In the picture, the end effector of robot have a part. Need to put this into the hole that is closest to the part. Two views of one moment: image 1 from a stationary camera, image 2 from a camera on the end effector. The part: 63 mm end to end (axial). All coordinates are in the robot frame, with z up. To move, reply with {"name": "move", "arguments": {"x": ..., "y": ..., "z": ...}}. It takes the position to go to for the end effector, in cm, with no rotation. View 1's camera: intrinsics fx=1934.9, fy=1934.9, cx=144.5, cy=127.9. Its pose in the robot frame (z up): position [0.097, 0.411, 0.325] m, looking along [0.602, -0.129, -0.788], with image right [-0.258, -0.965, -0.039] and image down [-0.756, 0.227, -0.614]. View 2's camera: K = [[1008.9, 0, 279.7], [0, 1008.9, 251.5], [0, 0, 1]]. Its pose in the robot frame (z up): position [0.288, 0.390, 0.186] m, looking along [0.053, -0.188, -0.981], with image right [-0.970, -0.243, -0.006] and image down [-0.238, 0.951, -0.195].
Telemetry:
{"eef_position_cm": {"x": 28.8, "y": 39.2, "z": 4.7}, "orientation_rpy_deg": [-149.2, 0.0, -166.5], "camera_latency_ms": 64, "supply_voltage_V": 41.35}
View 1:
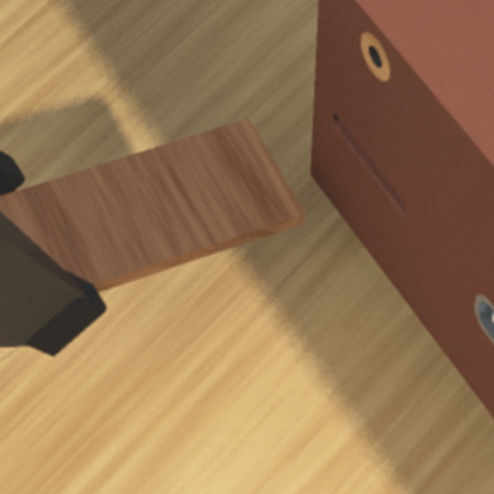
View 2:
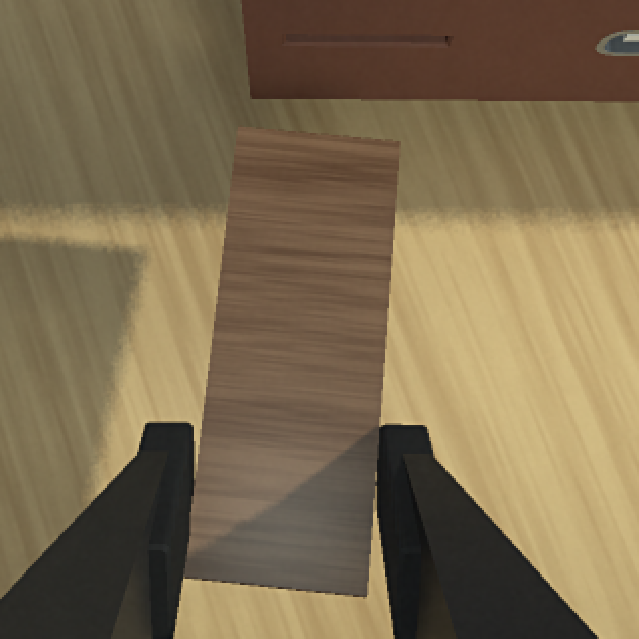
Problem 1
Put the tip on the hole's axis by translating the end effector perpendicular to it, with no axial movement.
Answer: {"name": "move", "arguments": {"x": 28.1, "y": 39.0, "z": 4.8}}
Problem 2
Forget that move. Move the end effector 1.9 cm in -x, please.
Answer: {"name": "move", "arguments": {"x": 26.9, "y": 39.2, "z": 4.7}}
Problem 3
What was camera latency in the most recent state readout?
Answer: 64 ms
